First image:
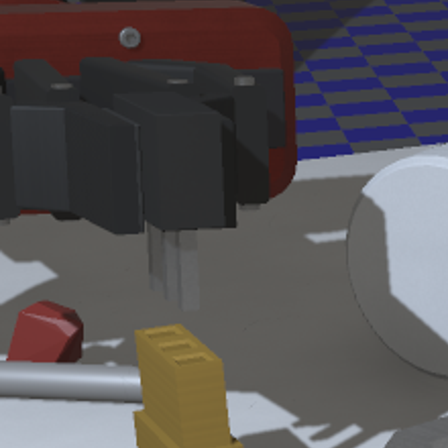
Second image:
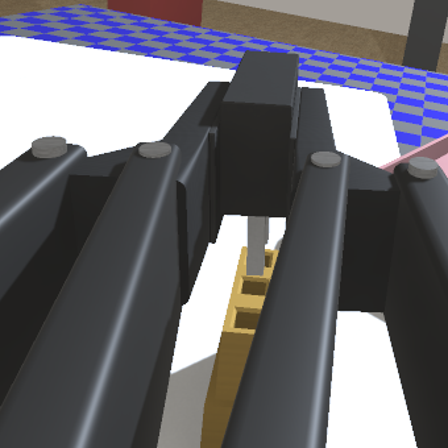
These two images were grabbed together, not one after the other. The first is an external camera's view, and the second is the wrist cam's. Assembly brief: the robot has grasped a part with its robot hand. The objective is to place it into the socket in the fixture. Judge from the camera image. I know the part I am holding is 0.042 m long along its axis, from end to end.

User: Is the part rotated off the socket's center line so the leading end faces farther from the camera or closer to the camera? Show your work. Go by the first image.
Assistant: Leading end at (174, 298)
30 mm back along its center line: (168, 158)
If it were straight, that would be at (158, 160)
The difference has a component of 1.9 px farther from the camera
At about 0.99 px/mm, that's 1.9 / 0.99 = 1.9 mm
Its rear end leans asin(1.9 / 30) = 4° that way, so its leading end points closer to the camera
Answer: Closer

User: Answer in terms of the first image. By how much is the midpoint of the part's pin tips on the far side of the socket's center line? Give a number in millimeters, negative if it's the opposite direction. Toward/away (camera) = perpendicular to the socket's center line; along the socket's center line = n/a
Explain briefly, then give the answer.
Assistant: The first image: leading end at (174, 298), socket at (177, 345)
The second image: leading end at (260, 239), socket at (253, 285)
Let g be the gap along the axis, d the offset away from the first image's camera, and s the offset to the right in the first image
s ≈ 0.5 mm
In the first image it looks 9.8 mm out along the axis: 0.96 g + 0.27 d = 9.8
In the second image it looks 10.8 mm out along the axis: 0.81 g - 0.56 d + 0.15 s = 10.8
Solving: g = 11.1 mm, d = -3.1 mm
Answer: -3.1

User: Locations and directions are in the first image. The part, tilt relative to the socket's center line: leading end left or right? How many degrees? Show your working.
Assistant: Leading end at (174, 298)
30 mm back along its center line: (168, 158)
If it were straight, that would be at (158, 160)
The difference has a component of 9.6 px right
At about 4.93 px/mm, that's 9.6 / 4.93 = 1.9 mm
Its rear end leans asin(1.9 / 30) = 4° that way, so its leading end points left
Answer: Left, 4°
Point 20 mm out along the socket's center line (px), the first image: (167, 254)
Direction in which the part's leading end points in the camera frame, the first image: [-0.02, 0.97, 0.24]
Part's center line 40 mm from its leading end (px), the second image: (265, 82)
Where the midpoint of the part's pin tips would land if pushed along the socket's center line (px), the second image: (256, 278)
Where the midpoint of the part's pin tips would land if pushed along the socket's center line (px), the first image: (180, 348)
